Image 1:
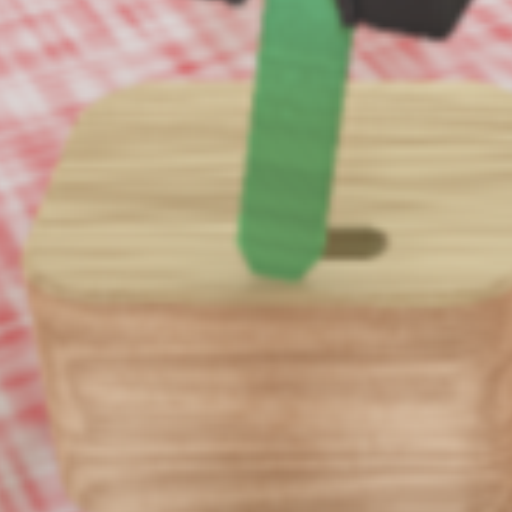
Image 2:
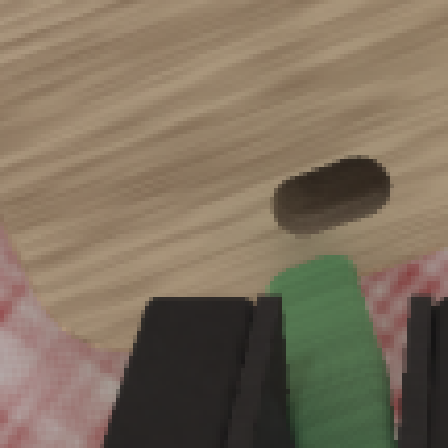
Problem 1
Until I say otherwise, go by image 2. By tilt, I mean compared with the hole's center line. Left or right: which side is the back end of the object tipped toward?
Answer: Right
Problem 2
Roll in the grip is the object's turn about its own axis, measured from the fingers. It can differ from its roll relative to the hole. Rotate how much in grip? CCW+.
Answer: -18°
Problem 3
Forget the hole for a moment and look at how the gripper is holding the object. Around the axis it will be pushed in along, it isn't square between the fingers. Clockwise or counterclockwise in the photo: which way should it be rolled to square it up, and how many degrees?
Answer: clockwise, 18 degrees
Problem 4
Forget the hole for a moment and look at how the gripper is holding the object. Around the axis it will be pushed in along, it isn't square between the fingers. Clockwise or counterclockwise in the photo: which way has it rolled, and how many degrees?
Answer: counterclockwise, 18 degrees
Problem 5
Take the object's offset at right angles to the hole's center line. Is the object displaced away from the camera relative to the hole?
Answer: Yes
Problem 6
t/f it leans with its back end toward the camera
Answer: true
